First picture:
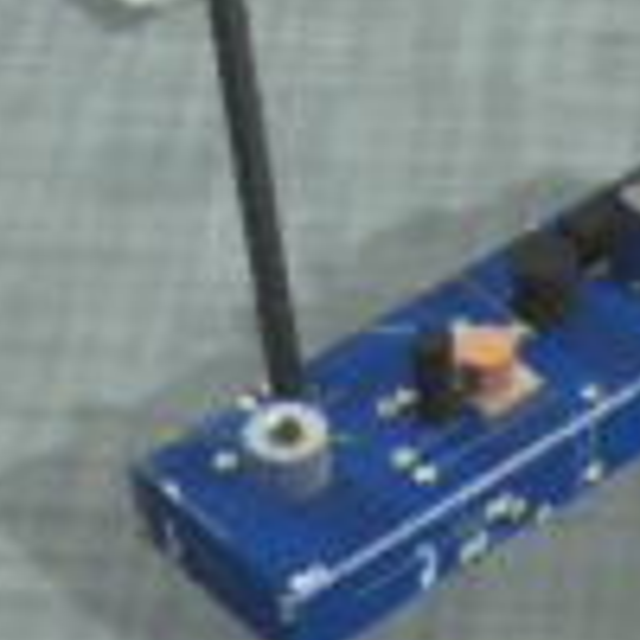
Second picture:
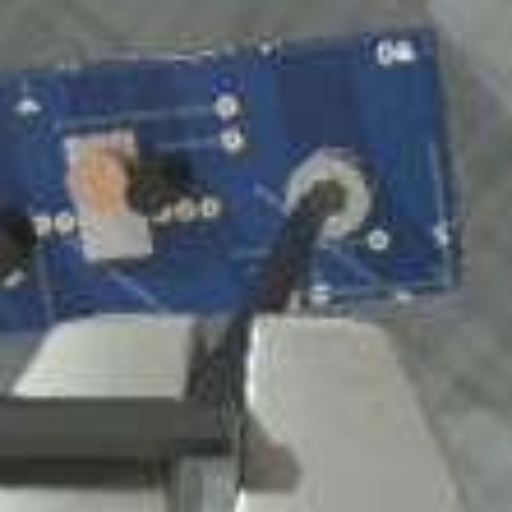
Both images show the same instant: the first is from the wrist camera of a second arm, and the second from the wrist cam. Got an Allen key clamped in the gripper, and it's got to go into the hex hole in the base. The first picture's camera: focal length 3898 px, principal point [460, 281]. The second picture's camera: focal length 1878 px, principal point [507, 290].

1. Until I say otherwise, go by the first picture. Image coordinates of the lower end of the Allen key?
[287, 389]
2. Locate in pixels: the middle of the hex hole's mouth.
[285, 431]
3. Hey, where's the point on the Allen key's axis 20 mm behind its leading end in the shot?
[259, 213]
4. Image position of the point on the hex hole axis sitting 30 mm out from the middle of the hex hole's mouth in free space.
[261, 156]
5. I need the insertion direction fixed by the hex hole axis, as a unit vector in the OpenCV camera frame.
[0.03, 0.75, 0.65]
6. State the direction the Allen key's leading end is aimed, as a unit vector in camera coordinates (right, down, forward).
[0.08, 0.73, 0.68]
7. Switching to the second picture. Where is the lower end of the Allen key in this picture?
[312, 208]
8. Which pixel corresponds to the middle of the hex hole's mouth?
[327, 198]
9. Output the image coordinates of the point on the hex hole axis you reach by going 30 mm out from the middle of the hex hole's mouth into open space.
[258, 288]
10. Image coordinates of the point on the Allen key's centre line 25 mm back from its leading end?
[274, 283]
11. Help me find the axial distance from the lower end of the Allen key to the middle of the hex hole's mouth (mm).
5
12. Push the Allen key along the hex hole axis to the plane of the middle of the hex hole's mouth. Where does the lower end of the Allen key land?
[321, 197]
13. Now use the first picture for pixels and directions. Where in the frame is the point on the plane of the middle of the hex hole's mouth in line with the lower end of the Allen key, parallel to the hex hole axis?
[291, 429]
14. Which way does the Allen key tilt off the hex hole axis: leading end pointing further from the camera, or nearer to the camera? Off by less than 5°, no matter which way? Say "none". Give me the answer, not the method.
none
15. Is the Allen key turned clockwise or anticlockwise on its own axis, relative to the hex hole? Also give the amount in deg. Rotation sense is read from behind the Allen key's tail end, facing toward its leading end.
Hard to tell from this view: somewhere between 28° clockwise and 1° anticlockwise. I'd look again from closer, or from another side.
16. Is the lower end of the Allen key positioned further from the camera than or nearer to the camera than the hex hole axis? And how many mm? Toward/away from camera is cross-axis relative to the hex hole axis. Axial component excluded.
0 mm
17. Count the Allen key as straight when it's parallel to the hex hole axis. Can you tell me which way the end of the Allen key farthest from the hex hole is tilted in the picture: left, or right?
Left
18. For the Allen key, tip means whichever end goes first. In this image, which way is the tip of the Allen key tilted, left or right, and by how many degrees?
Right, 3 degrees
